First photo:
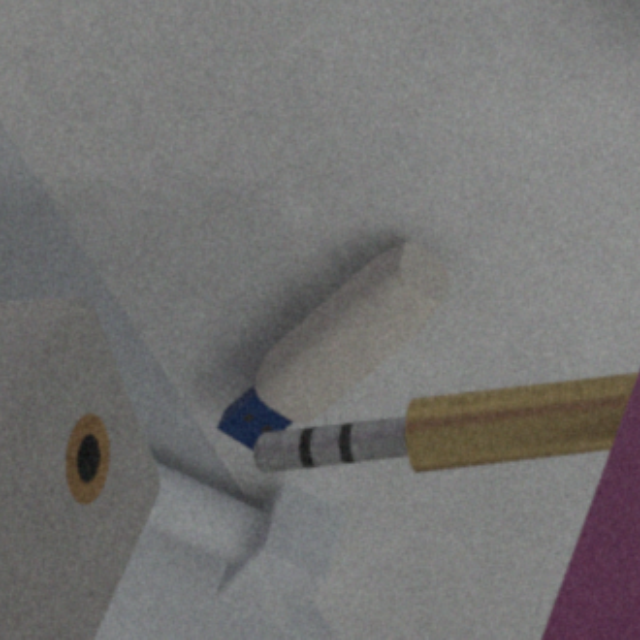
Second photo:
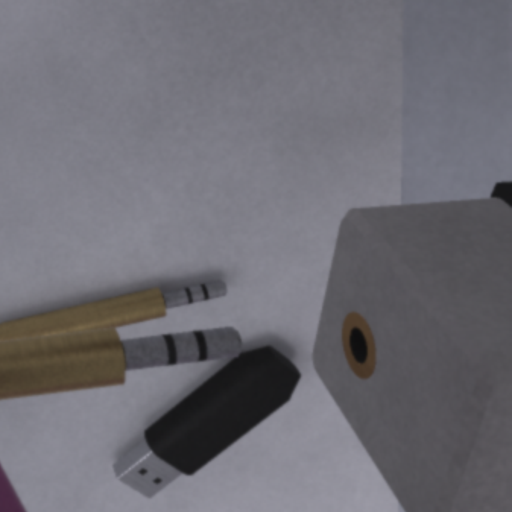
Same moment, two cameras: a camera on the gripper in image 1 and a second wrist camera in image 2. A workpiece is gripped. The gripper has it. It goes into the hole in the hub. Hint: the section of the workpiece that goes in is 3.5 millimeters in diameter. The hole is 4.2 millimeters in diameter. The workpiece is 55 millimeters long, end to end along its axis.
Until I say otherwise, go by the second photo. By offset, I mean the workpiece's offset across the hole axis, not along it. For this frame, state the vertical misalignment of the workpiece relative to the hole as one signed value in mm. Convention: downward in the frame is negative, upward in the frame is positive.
+2 mm
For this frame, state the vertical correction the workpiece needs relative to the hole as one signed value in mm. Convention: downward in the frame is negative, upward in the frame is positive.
-2 mm
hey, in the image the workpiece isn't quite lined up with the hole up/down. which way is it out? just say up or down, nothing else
up
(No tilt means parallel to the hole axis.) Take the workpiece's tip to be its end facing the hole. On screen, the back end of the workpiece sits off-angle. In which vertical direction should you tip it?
Up
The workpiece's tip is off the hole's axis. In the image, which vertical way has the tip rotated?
Up
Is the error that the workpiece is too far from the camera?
No
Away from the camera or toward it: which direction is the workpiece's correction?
Away from the camera.
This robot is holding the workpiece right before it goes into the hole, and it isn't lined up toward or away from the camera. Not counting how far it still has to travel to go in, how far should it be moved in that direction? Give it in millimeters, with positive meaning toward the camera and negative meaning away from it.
-1 mm
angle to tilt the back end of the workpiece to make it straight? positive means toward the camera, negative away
+2°
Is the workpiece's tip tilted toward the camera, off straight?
Yes.
